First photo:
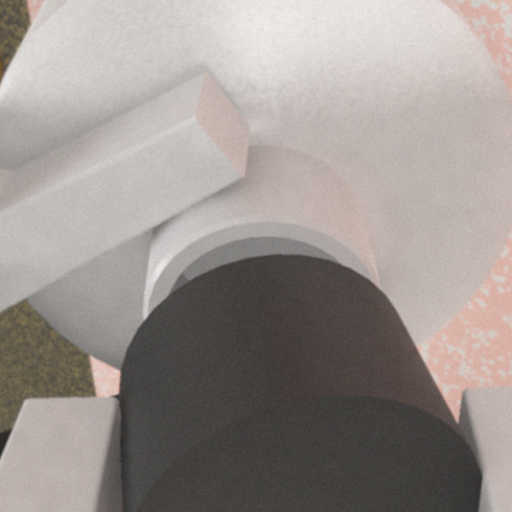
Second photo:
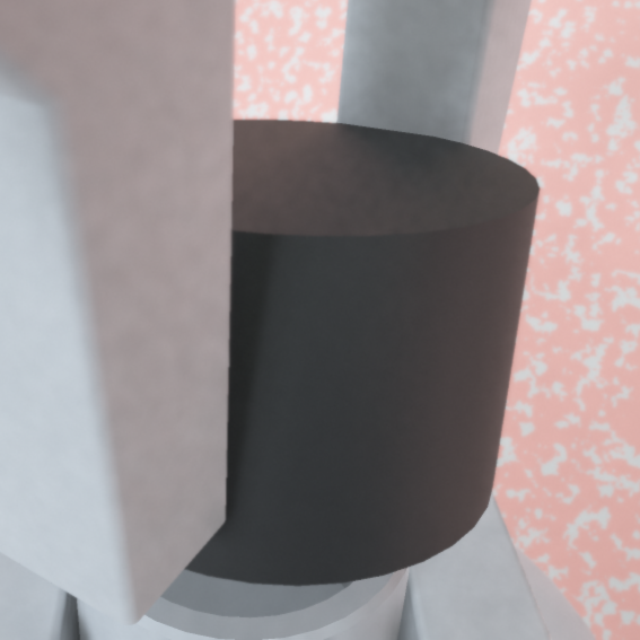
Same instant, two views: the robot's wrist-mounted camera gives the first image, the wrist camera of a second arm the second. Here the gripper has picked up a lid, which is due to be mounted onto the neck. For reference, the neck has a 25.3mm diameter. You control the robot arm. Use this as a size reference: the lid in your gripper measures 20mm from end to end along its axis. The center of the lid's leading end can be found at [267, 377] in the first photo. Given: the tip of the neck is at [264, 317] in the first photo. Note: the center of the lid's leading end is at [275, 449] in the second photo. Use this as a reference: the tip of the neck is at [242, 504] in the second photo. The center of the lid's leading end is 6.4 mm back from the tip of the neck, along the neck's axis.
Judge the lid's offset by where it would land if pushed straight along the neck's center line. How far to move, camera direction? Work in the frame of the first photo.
2.5 mm toward the camera.

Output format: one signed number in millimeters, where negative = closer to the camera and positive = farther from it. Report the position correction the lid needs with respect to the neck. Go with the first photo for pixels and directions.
-2.5

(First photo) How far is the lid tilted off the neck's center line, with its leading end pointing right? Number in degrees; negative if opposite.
-8

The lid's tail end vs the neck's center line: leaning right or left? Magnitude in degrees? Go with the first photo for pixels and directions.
8° right

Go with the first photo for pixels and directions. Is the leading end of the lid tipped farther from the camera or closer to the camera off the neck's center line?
farther

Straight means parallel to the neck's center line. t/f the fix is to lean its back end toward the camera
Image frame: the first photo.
false
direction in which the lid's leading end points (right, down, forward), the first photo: [-0.20, -0.45, 0.87]
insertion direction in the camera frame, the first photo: [-0.07, -0.53, 0.84]
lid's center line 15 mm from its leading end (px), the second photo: [286, 243]
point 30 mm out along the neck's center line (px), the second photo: [258, 115]
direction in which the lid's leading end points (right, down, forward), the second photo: [-0.03, 0.93, 0.37]
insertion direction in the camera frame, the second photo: [-0.03, 0.86, 0.51]
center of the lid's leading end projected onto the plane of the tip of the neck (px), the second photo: [271, 517]
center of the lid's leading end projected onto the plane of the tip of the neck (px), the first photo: [264, 335]
